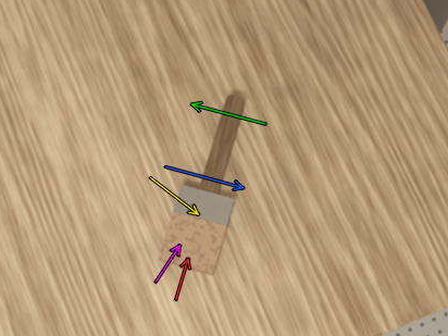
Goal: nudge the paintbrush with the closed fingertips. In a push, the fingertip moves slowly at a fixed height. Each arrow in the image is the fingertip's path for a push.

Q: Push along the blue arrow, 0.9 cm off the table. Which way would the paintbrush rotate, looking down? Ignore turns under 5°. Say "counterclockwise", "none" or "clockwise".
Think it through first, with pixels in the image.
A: The push goes from [165, 166] to [242, 187].
In the image, it goes mostly right.
The center of mass is at [206, 198].
The push's line passes above the center of mass.
Pushing right, above the center of mass, turns it clockwise.
Answer: clockwise
